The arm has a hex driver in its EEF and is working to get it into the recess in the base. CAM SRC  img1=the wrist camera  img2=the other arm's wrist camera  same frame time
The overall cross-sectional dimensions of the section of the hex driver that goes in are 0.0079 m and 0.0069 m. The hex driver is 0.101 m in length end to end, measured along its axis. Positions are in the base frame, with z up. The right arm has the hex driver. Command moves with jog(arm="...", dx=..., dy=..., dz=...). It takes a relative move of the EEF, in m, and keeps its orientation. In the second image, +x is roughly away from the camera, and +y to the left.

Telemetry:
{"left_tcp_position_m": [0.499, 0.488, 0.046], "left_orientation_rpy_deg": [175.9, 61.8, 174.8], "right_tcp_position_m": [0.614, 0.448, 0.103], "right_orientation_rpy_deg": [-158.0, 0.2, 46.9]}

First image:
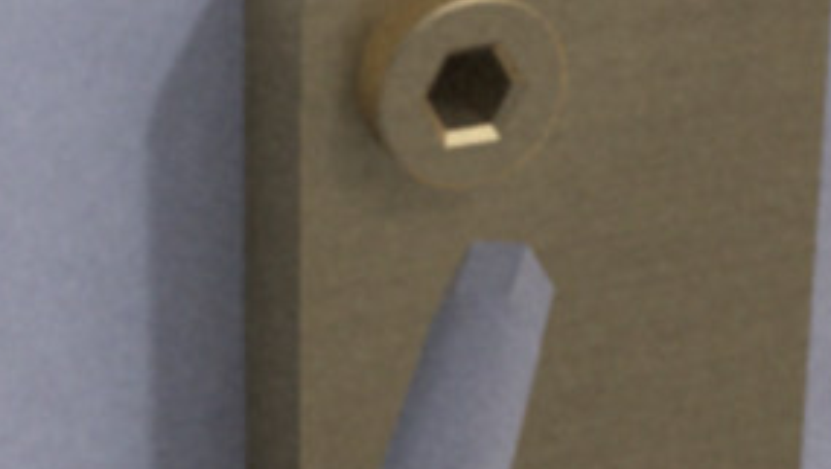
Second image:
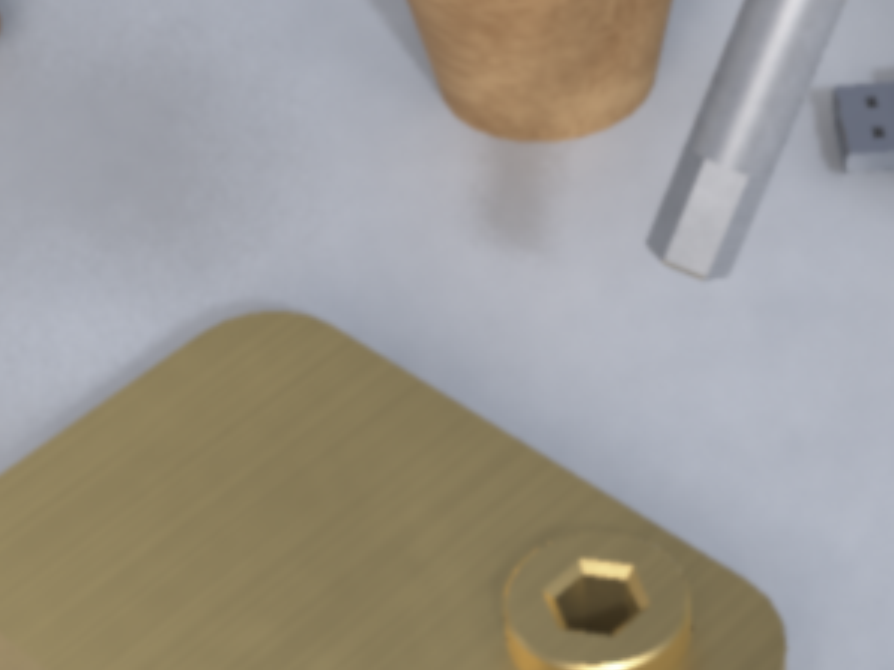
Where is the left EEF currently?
[0.499, 0.488, 0.046]

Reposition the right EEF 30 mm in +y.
jog(arm="right", dx=0.000, dy=0.030, dz=0.000)
